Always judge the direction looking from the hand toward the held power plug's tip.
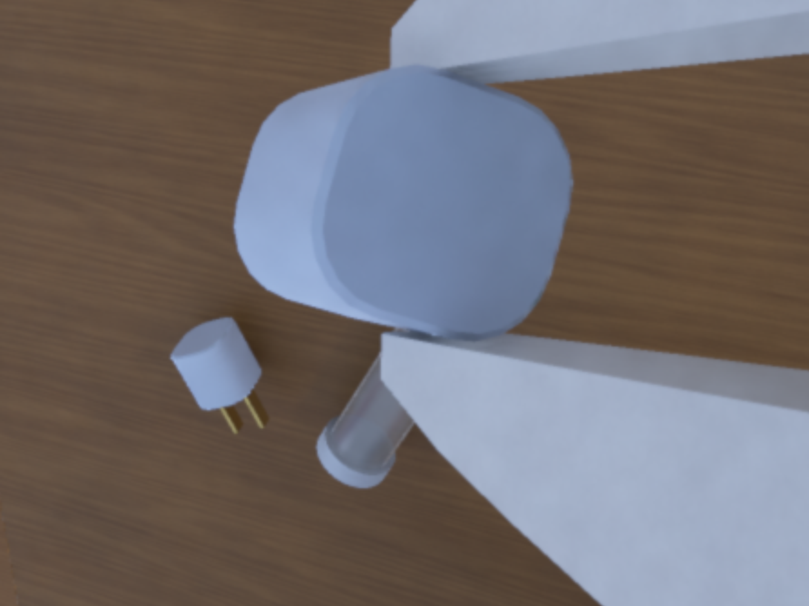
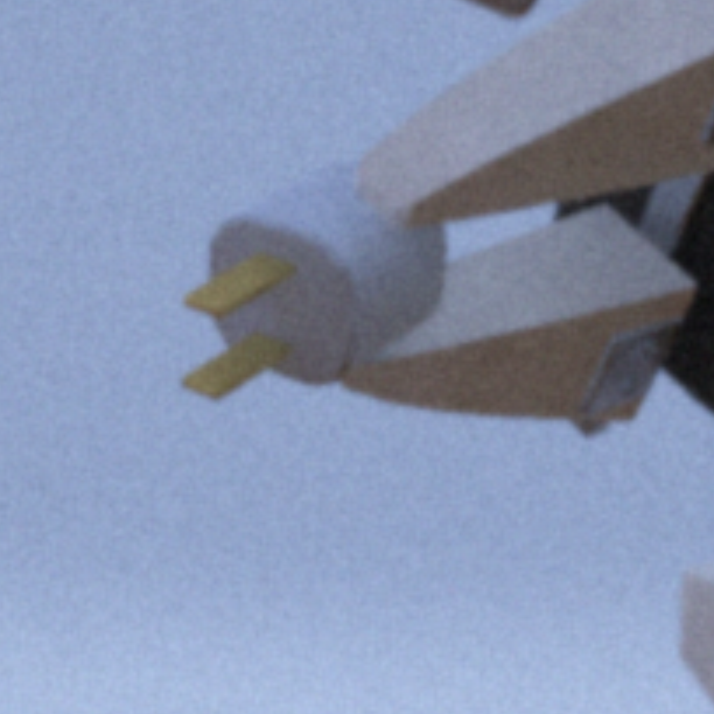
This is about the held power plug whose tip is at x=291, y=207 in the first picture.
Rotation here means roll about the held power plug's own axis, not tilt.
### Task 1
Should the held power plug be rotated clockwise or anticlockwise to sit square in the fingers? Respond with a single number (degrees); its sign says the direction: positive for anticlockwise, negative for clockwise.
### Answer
+15.5
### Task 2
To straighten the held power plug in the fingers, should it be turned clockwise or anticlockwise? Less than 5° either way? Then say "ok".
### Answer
anticlockwise
